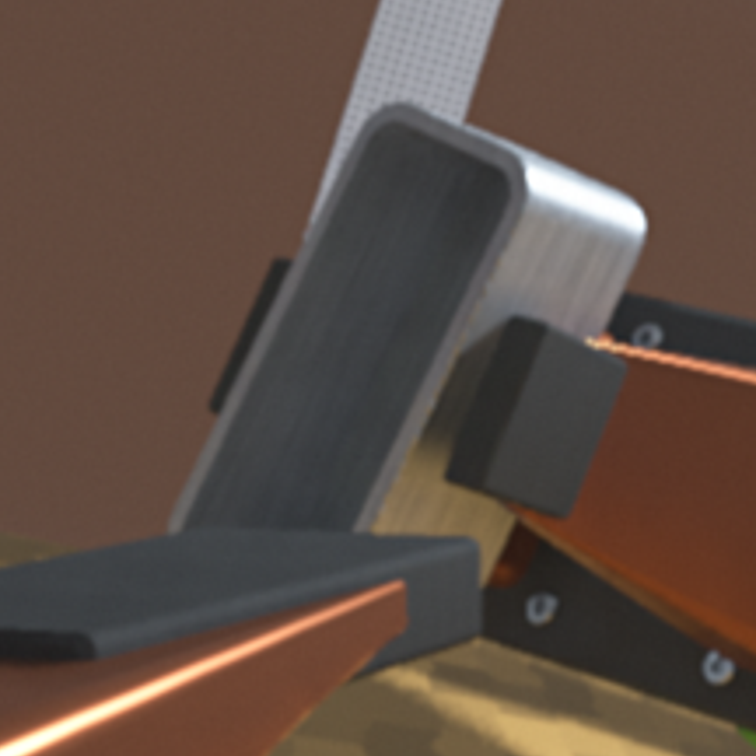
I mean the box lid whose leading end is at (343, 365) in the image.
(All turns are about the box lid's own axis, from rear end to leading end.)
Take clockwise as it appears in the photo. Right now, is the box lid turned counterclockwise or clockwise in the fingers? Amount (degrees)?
10° clockwise
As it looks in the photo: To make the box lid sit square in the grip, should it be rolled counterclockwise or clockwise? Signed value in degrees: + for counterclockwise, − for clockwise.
+10
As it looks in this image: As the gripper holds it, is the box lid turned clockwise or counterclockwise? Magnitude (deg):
10° clockwise
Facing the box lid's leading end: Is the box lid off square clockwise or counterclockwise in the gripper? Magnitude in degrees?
10° clockwise
